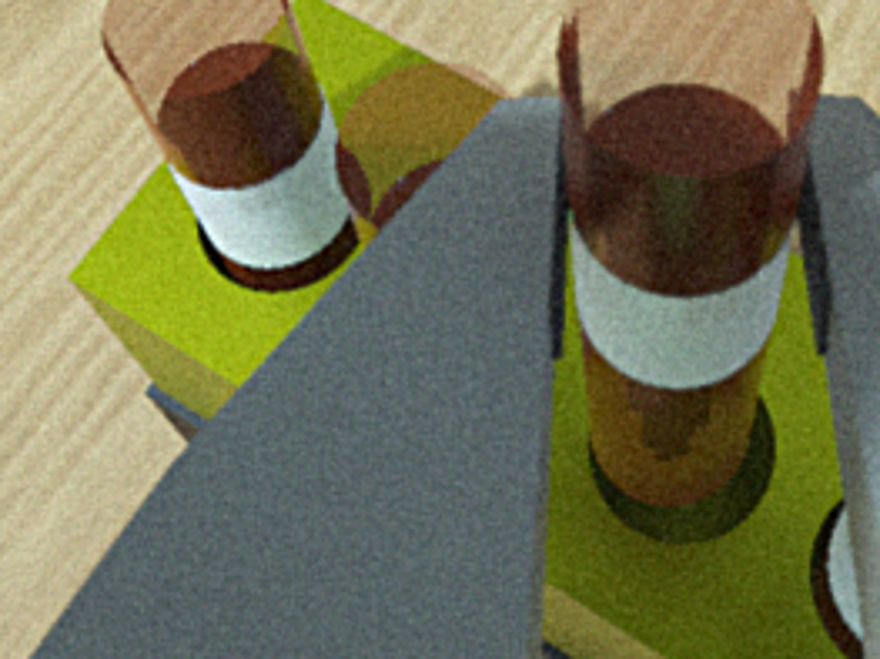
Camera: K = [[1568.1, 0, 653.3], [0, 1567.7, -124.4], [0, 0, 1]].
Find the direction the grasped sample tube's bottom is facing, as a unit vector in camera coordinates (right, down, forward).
[-0.01, 0.57, 0.82]
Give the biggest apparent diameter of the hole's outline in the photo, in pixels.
194 px
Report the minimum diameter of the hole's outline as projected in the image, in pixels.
187 px
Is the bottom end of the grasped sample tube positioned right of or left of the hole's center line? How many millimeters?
left, 1 mm
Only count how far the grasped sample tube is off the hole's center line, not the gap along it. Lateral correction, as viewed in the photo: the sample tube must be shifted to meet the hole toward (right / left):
Right
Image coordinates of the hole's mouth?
[682, 444]
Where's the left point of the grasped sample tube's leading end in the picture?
[598, 418]
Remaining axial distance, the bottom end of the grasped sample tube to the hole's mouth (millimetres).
Unclear from nearly end-on: roughly 0 to 7 mm. A look from the side would settle it.
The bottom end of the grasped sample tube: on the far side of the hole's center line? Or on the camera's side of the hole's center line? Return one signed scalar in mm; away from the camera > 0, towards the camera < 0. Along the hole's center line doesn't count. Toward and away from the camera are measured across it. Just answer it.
1
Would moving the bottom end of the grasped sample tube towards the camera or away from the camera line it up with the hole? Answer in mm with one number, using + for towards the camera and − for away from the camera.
1
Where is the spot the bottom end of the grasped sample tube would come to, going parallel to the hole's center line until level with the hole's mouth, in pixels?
[669, 431]
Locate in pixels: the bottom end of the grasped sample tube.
[669, 425]
